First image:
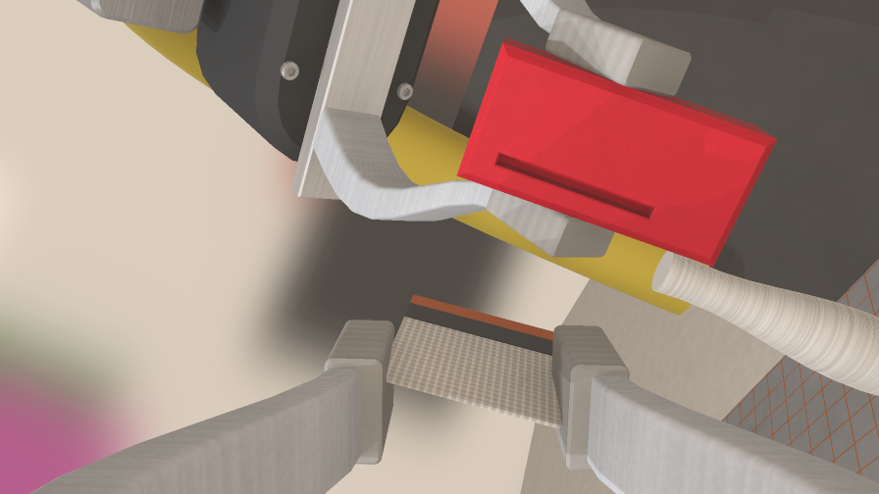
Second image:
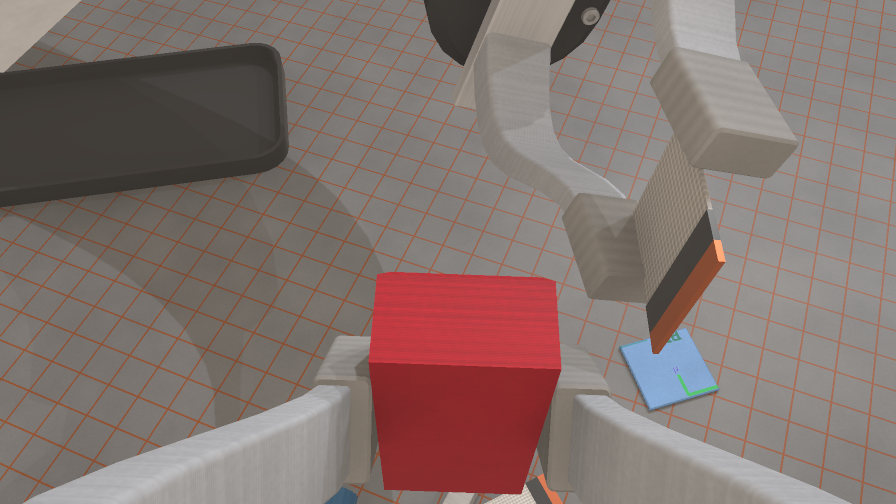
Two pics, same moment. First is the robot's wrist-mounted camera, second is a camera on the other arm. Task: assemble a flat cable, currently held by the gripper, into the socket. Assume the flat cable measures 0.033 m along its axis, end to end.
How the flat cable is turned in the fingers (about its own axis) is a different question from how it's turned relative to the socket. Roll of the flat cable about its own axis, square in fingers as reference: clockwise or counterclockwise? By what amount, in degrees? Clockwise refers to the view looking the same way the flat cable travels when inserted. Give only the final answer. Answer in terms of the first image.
12 degrees clockwise

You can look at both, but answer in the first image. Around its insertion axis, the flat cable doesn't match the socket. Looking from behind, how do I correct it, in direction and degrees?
Clockwise by 5°

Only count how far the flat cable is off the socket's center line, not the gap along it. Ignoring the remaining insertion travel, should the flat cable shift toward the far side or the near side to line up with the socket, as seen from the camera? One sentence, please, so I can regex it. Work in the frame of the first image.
It should shift toward the near side.

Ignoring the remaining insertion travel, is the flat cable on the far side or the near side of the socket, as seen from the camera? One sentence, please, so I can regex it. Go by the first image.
It is on the far side.
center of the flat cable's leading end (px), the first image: (484, 316)
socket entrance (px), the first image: (574, 186)
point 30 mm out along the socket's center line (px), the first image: (582, 237)
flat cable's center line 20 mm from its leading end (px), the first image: (475, 364)
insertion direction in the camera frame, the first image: [0.13, -0.33, 0.93]
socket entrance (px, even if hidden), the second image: (501, 341)
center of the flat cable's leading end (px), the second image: (685, 312)
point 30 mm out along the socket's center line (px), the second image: (499, 204)
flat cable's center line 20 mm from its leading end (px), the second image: (668, 216)
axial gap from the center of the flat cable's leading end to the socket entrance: 2.8 mm
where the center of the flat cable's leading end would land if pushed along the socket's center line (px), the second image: (688, 326)
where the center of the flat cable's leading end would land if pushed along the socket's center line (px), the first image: (485, 310)

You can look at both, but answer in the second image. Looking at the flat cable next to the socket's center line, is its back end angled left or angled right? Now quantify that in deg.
0 degrees
